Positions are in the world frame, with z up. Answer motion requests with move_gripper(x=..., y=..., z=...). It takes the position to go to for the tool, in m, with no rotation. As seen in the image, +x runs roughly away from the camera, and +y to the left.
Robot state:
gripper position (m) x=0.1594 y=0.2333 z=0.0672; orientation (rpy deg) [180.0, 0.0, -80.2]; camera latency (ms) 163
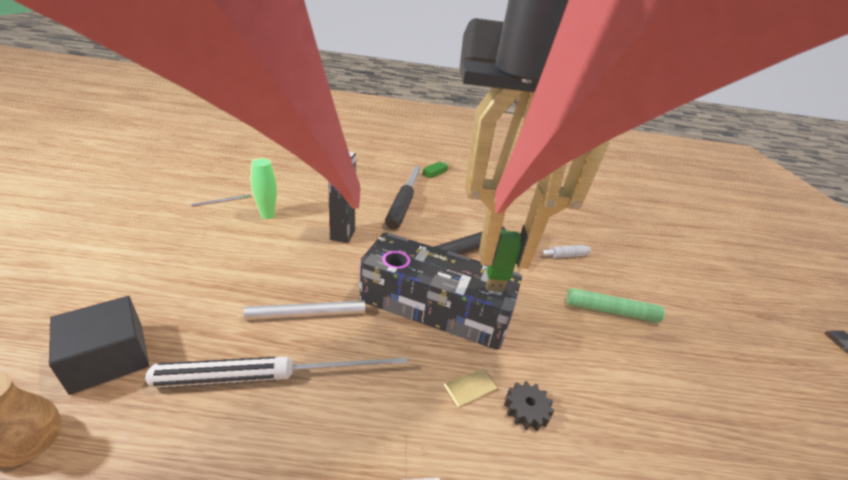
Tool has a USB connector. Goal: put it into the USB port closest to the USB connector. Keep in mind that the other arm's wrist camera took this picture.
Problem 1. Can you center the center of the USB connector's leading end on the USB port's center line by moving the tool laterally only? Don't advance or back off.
move_gripper(x=0.1596, y=0.2326, z=0.0672)
